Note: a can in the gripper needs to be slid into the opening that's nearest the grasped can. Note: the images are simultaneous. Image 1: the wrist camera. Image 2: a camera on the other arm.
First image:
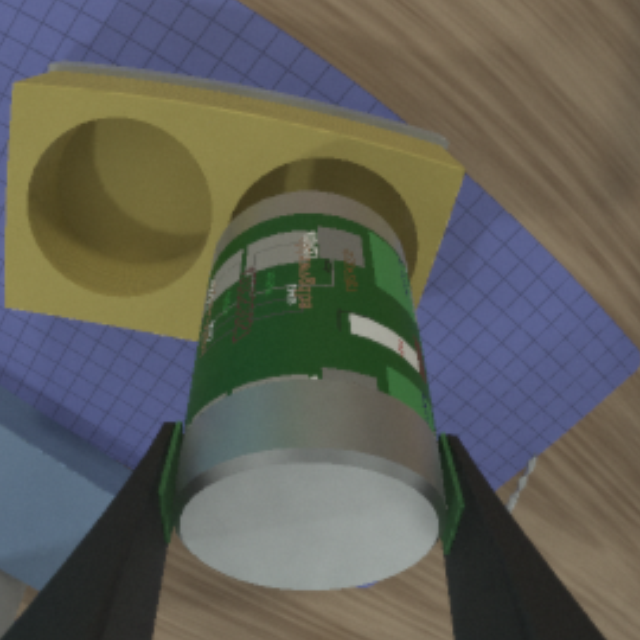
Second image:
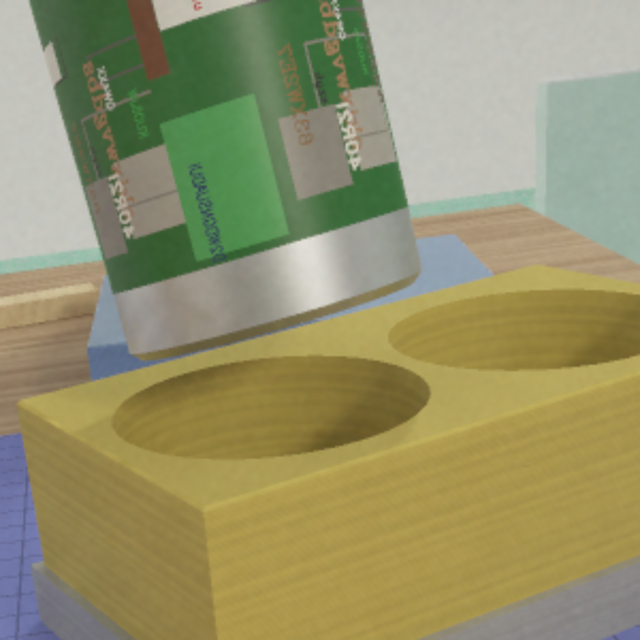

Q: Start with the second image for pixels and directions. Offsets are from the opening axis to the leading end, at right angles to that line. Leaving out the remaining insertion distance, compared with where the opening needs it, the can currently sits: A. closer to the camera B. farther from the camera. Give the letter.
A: B

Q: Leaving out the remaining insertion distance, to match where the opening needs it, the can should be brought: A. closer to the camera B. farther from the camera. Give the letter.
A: A

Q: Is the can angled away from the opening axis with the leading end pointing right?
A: Yes

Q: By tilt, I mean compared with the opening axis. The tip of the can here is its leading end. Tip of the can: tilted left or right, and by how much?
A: Right by 10°

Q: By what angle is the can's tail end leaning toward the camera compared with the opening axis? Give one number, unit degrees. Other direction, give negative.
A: -11

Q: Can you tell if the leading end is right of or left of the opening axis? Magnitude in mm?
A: Right, 2.8 mm
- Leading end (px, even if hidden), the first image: (308, 270)
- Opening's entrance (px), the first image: (321, 251)
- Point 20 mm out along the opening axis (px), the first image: (324, 273)
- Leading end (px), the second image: (276, 320)
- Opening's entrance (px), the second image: (268, 402)
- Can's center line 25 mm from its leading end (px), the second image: (244, 195)
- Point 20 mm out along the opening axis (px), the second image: (260, 305)
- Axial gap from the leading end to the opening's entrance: 15.8 mm
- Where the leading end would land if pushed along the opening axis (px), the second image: (281, 395)
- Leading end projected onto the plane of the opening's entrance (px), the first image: (308, 252)
